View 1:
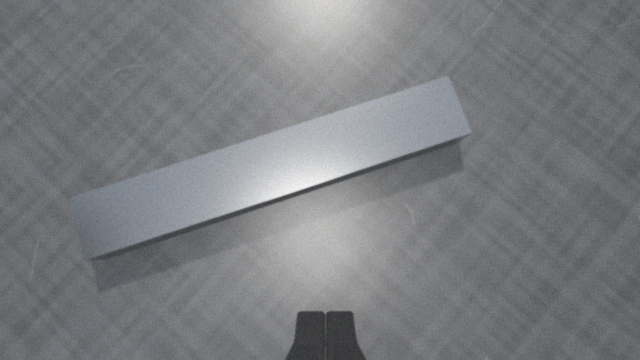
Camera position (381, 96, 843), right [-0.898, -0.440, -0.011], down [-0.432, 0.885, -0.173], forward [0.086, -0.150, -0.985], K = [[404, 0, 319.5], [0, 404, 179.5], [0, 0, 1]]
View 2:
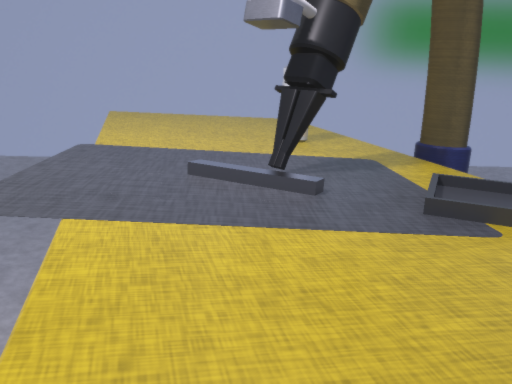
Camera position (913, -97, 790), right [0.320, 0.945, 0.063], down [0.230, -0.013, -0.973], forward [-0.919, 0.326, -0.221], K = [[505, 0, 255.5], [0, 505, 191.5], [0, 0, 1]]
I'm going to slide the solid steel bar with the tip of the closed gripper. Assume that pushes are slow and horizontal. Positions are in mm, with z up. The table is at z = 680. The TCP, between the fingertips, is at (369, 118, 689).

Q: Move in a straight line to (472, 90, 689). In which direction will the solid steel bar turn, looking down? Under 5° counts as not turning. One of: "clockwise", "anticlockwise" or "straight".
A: clockwise
